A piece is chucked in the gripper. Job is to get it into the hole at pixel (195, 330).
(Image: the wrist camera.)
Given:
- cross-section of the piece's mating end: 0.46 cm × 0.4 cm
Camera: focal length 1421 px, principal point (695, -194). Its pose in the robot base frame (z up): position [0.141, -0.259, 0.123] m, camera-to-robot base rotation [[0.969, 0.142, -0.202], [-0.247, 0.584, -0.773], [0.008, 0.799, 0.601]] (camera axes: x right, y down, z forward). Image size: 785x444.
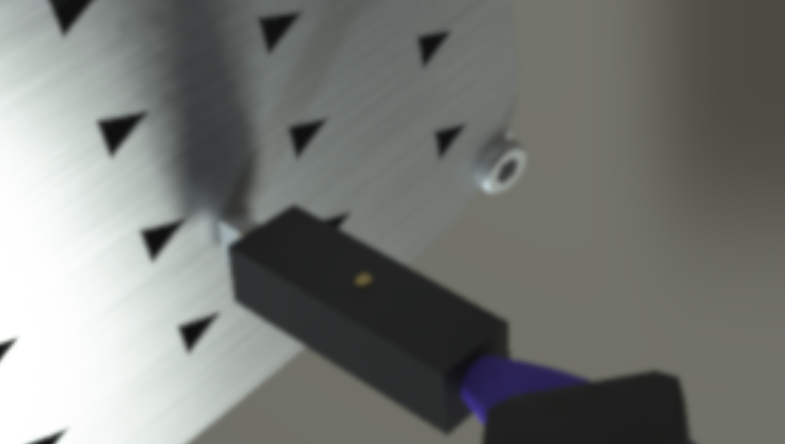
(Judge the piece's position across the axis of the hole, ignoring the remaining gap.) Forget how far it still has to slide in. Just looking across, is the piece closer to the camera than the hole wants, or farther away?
closer
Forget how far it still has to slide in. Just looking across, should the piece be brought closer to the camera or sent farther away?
farther away
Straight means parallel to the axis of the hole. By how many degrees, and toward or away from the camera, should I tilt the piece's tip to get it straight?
7 degrees, toward the camera.
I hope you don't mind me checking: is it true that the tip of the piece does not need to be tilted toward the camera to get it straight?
No
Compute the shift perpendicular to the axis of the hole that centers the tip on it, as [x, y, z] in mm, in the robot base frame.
[-3.0, 5.7, 10.1]
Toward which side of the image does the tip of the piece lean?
Left
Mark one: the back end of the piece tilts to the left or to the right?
right
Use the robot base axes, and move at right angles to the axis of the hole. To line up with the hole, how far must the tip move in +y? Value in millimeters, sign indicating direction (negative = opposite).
+6
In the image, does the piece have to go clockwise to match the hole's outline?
No.
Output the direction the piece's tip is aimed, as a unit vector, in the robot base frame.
[-0.93, -0.34, 0.15]
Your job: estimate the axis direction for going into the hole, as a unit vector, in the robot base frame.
[-0.89, -0.46, 0.00]
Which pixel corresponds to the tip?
(231, 232)
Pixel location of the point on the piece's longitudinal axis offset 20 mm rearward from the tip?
(367, 312)
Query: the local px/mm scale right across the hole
10.9
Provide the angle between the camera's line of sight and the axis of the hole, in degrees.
54
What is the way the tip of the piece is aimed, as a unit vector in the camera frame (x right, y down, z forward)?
[-0.81, -0.21, 0.54]
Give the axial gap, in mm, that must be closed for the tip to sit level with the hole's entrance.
0 mm
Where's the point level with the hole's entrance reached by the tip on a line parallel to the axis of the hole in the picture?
(229, 230)
